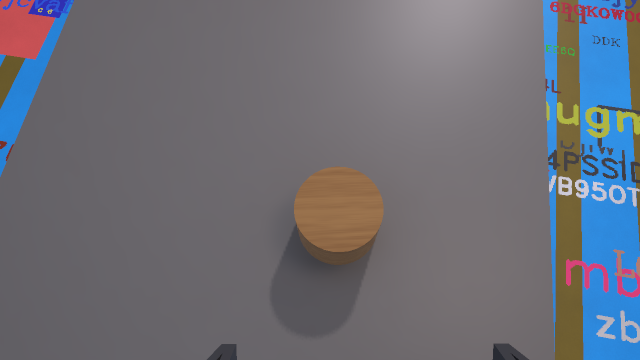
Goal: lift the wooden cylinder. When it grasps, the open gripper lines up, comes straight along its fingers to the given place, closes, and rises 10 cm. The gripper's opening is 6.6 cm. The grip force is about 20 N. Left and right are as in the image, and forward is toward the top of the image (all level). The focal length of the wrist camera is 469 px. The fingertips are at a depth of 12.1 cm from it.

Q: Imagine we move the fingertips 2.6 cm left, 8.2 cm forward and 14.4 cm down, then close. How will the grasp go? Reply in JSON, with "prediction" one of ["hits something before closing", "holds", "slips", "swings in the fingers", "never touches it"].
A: {"prediction": "hits something before closing"}
